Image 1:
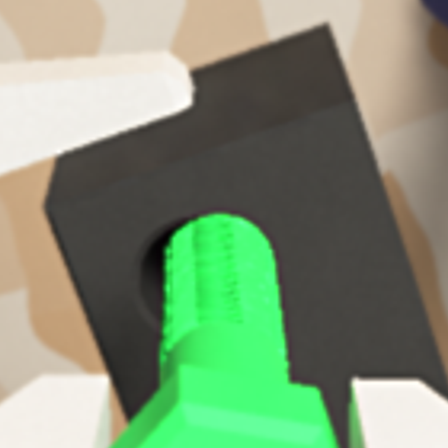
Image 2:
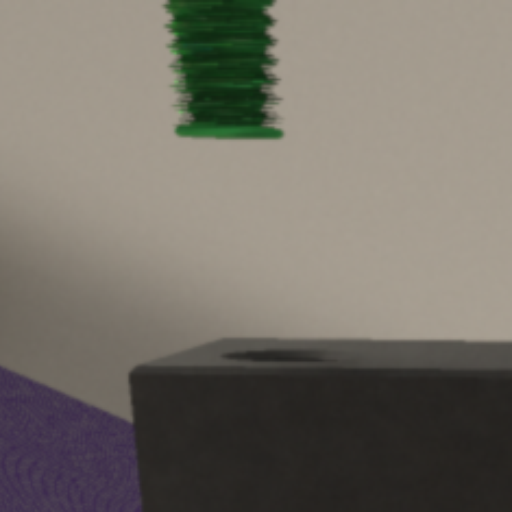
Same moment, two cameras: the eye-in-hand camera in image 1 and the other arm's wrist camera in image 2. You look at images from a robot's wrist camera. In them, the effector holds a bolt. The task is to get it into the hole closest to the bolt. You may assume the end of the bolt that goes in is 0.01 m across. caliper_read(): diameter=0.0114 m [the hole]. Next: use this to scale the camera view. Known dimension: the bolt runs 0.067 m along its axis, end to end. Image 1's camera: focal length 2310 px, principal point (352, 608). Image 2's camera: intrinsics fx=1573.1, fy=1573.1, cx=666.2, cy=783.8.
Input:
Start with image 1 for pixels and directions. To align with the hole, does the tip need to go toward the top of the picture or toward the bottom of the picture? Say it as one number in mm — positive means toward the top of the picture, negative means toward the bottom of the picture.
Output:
-6.1

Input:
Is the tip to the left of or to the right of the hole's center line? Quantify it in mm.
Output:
2.1 mm right

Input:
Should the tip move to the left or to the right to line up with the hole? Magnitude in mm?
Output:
2.1 mm left

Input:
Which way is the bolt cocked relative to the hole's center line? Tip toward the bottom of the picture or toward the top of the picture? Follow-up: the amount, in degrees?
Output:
0.0°
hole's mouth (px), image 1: (196, 281)
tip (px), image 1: (219, 267)
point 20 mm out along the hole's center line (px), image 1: (197, 338)
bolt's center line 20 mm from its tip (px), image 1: (221, 329)
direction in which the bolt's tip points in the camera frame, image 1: [-0.06, -0.39, 0.92]
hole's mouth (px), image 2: (292, 355)
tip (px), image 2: (229, 137)
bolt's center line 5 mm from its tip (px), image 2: (225, 77)
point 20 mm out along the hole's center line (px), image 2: (276, 120)
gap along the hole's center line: 18.7 mm
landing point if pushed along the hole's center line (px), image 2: (246, 351)
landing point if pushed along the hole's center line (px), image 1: (217, 219)
